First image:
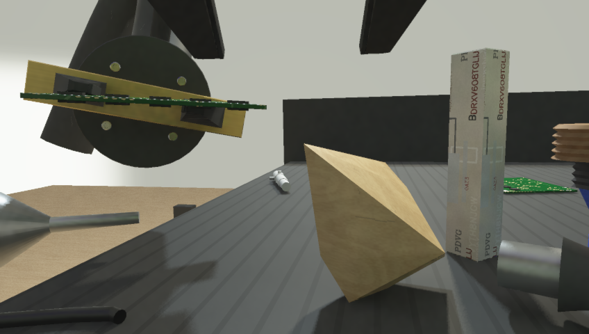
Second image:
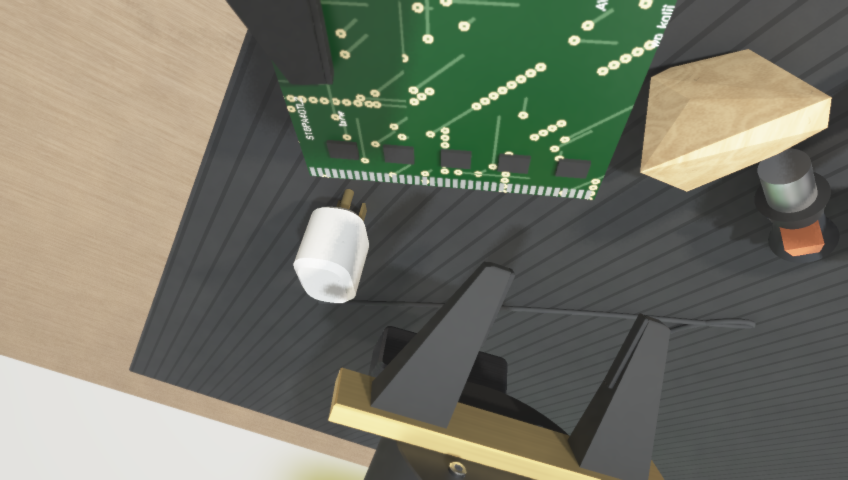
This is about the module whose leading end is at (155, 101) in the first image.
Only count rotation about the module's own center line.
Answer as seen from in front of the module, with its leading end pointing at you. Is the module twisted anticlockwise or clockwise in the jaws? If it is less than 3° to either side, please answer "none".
Anticlockwise
